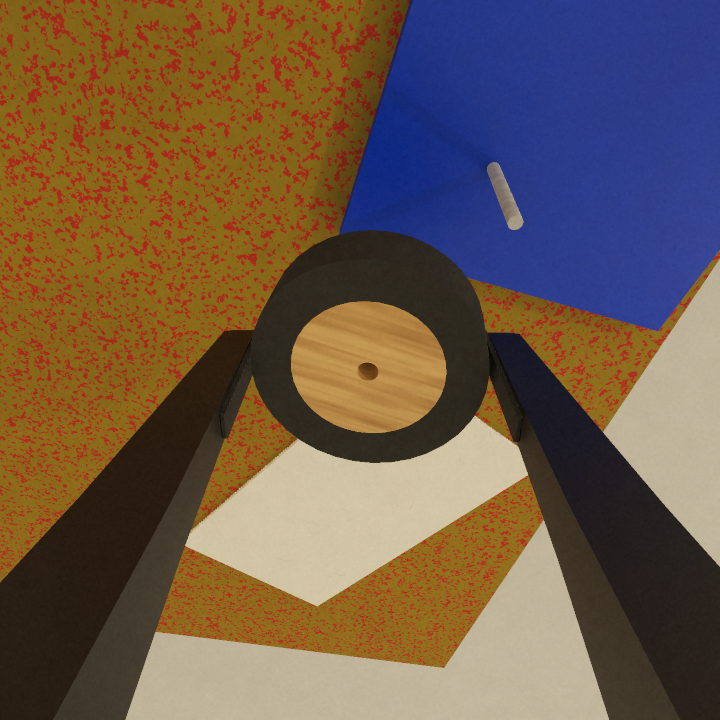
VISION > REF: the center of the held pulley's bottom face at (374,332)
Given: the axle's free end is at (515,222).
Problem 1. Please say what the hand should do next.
Swing the held pulley's rear end 3.2° to the right and 7.7° away from the viewer, pivoting on its leading end. Move the held pulley 32 mm to the right and 12 mm toward the viewer. Then guide it straight on.
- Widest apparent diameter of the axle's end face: 16 px
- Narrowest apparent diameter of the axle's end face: 14 px
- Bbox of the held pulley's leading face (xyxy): [269, 229, 483, 418]
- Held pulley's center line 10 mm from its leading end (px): (370,357)
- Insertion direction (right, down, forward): [0.02, -0.62, 0.78]
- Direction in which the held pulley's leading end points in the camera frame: [0.11, -0.52, 0.85]
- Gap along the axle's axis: 12 mm
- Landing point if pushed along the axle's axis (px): (374,300)
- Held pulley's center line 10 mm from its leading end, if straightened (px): (374,362)
